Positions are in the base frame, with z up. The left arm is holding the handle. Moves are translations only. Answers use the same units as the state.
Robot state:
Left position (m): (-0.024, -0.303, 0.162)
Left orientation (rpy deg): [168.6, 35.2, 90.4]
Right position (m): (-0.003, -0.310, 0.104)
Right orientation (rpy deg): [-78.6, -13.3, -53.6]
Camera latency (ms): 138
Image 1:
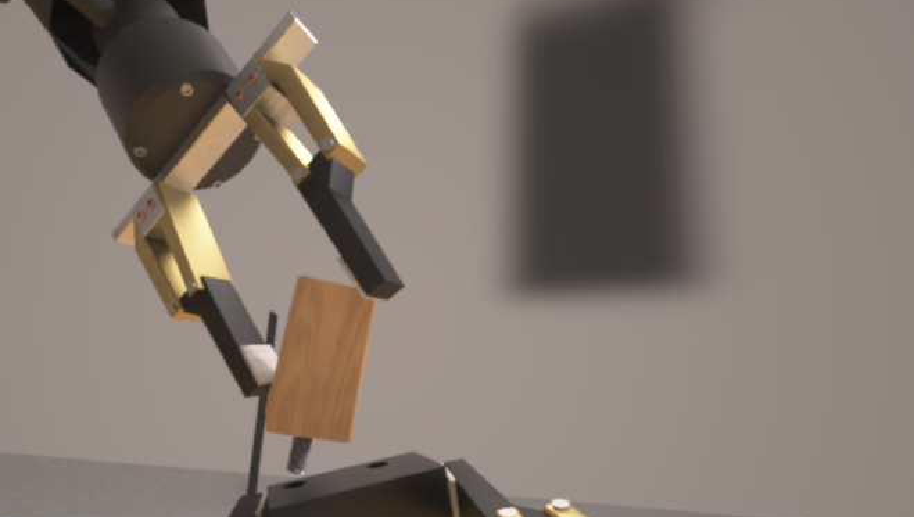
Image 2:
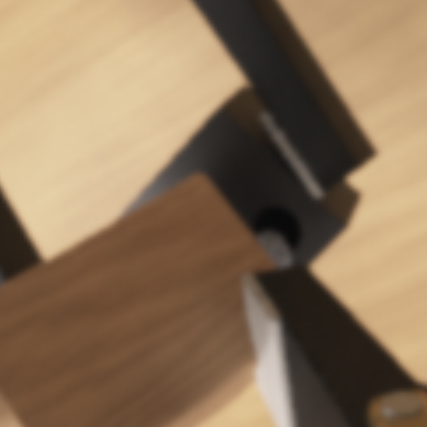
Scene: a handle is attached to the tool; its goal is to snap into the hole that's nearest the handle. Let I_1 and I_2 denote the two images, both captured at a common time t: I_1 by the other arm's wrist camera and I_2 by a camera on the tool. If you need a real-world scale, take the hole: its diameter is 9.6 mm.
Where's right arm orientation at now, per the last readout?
[-78.6, -13.3, -53.6]
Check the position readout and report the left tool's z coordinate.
0.162 m
